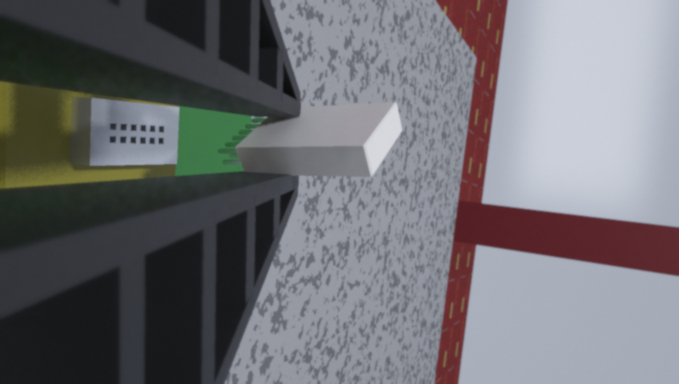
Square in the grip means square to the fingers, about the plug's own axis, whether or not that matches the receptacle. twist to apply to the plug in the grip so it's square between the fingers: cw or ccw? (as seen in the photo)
cw
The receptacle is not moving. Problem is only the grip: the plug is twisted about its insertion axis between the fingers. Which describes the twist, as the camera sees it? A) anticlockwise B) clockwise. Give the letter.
A
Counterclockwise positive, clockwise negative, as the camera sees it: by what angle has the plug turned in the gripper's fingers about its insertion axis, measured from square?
31°
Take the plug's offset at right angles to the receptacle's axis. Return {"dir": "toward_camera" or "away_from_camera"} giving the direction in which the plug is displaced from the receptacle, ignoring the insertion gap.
{"dir": "away_from_camera"}
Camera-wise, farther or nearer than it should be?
Farther
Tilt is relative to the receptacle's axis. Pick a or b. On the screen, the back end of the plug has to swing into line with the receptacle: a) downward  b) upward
a
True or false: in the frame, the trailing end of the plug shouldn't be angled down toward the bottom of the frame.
False
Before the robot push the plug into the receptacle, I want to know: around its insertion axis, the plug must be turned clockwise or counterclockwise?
Clockwise
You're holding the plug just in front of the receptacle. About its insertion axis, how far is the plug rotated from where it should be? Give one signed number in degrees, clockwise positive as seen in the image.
-31°
